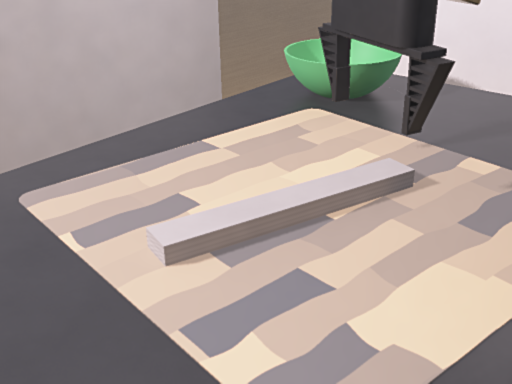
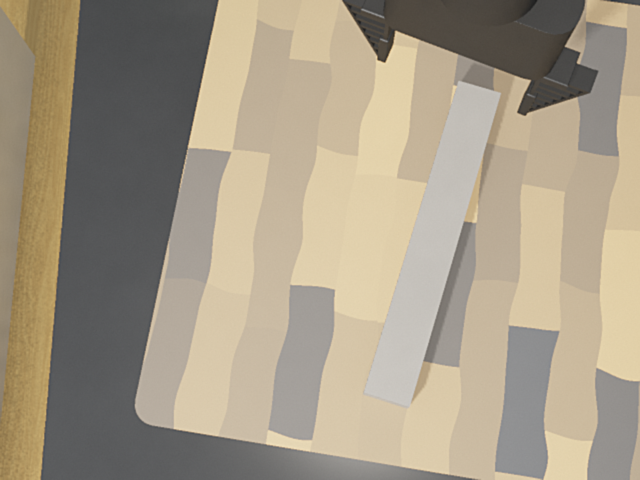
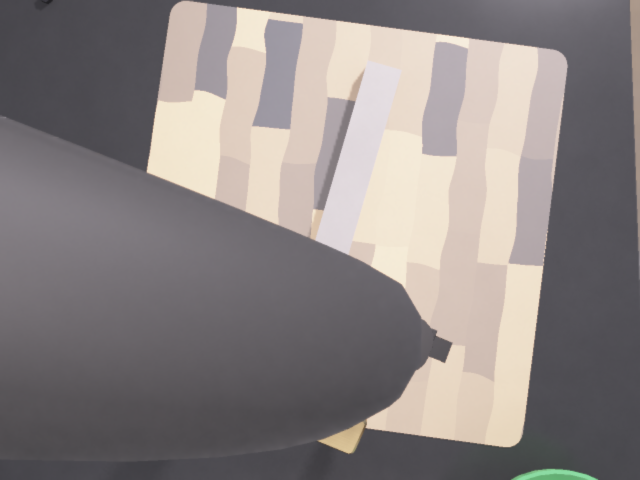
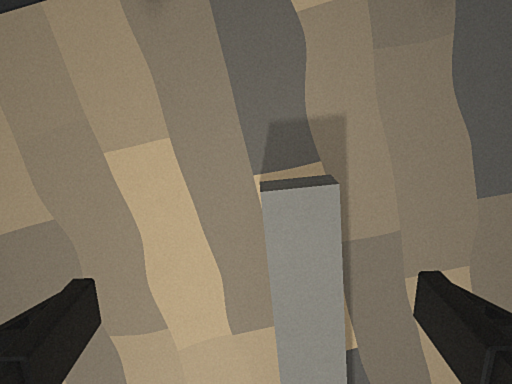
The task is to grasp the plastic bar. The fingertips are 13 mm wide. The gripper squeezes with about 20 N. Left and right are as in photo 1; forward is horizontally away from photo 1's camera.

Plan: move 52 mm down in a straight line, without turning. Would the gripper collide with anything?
No
